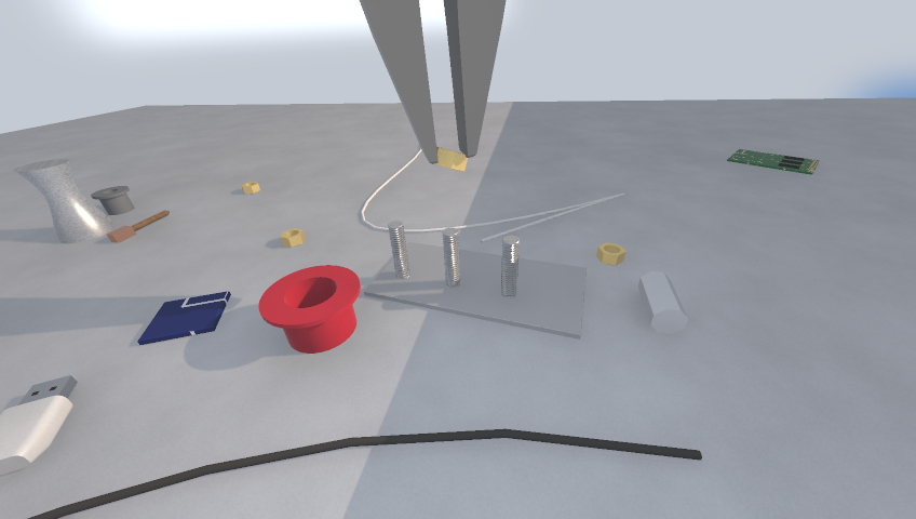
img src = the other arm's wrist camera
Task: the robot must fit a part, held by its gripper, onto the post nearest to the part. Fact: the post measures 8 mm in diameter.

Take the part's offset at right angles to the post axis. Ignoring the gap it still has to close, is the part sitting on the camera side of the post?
Yes

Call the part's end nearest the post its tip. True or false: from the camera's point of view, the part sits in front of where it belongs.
True

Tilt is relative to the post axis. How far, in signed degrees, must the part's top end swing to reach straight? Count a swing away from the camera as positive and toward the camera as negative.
-15°

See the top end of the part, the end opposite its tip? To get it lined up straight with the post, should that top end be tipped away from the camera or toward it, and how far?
Toward the camera, 15 degrees.

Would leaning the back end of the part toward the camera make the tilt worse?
No

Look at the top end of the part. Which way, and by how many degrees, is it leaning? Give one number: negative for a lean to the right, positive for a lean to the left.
-18°

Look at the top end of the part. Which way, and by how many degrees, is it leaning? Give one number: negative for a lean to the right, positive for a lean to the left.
-18°

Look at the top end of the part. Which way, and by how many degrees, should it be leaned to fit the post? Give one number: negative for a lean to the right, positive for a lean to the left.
+18°
